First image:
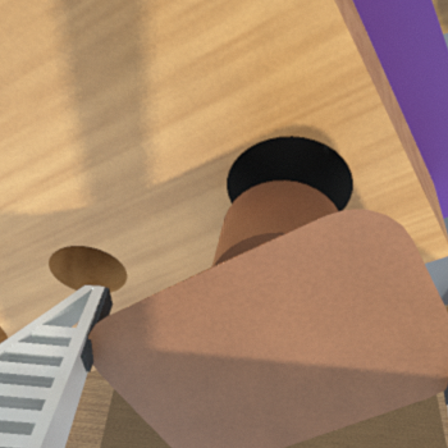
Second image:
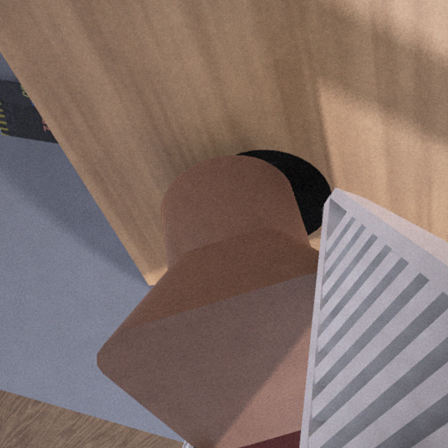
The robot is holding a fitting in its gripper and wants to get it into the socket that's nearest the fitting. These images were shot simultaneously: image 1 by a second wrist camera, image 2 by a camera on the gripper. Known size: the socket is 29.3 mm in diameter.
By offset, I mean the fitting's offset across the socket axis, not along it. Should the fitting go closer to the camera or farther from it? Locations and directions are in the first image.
Closer
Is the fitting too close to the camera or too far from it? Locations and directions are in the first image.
Too far
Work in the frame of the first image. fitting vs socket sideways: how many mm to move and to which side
2 mm, right
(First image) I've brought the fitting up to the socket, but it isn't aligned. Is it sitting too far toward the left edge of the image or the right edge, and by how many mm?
The left edge, 2 mm
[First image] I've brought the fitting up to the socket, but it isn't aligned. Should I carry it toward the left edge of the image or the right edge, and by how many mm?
The right edge, 2 mm
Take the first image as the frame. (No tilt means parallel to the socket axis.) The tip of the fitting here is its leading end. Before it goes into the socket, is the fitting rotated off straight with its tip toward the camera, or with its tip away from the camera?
It's rotated with its tip away from the camera.
